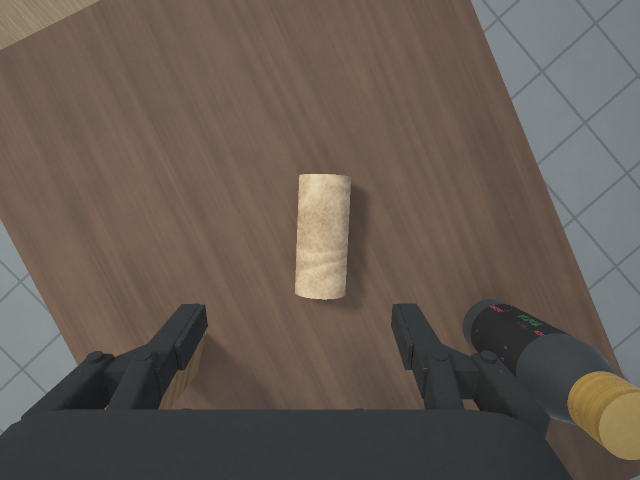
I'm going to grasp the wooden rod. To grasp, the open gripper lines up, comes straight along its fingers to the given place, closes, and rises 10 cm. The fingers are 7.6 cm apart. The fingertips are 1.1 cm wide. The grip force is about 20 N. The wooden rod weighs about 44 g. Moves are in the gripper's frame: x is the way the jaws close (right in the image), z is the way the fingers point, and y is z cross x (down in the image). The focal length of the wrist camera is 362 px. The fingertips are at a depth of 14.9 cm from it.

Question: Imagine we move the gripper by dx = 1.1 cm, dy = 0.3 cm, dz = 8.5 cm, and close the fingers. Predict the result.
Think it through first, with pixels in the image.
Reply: Open fingertips: (264, 247) and (384, 247)
Their height above the table: 3.2 cm
Way in: clear.
The fingers overlap it by 0.4 cm from their tips.
They meet a corner or a slope.
That's too steep for friction to hold.
Answer: It slips out of the fingers as they lift.
